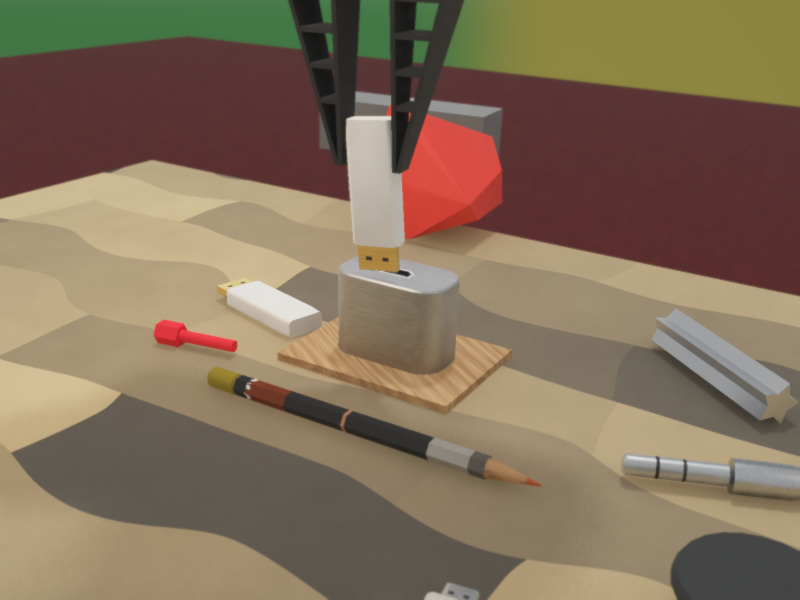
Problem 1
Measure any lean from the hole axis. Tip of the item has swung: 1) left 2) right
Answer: 2

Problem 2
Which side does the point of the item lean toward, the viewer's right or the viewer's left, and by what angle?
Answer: The viewer's right, 5°

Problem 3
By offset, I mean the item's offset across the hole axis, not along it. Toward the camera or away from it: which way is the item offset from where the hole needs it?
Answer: Toward

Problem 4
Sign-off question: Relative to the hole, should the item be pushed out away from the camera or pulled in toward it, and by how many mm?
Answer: Out away from the camera, 9.1 mm

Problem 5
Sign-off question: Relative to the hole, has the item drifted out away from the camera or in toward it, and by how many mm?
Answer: In toward the camera, 9.1 mm

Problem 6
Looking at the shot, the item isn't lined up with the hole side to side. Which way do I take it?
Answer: Right

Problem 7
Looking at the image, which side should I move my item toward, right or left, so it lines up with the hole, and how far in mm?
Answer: Right, 4.3 mm

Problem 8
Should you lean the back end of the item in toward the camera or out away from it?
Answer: toward
